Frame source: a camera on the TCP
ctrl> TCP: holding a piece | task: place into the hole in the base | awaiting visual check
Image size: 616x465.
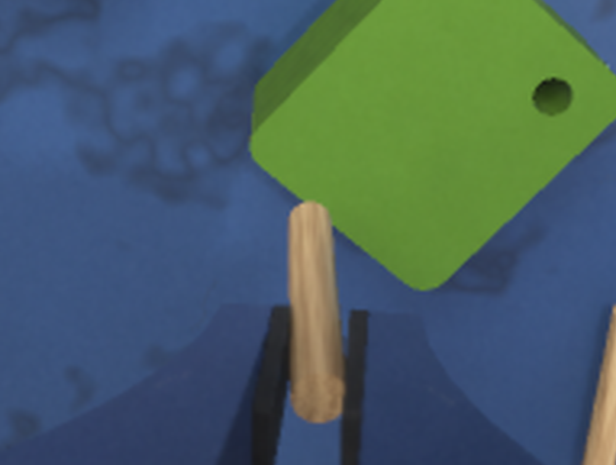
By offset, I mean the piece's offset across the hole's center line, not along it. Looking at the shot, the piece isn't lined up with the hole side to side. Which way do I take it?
Right

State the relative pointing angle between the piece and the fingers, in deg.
7°

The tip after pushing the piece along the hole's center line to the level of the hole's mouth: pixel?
x=307, y=168

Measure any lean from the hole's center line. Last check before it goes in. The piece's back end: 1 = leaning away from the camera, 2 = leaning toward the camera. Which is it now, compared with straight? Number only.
2

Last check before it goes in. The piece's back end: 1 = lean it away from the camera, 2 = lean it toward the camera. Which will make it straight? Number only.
1

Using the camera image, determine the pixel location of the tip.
x=309, y=221

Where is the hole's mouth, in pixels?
x=552, y=97

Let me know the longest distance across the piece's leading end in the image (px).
43 px

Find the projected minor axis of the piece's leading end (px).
39 px

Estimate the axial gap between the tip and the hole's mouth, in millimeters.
14.6 mm

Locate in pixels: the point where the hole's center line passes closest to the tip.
x=582, y=142

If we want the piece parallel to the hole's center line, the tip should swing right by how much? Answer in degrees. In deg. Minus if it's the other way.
1
